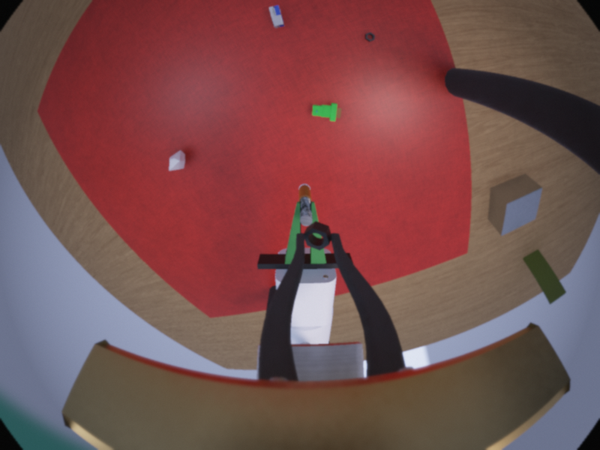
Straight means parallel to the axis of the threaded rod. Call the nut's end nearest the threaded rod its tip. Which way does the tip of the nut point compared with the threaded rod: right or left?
Right
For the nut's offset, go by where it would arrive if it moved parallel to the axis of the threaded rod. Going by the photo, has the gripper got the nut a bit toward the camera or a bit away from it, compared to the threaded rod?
A bit toward the camera, 3 mm.
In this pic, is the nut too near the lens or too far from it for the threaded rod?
Too near
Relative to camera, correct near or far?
Far
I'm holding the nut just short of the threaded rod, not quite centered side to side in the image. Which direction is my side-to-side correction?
Leftward.
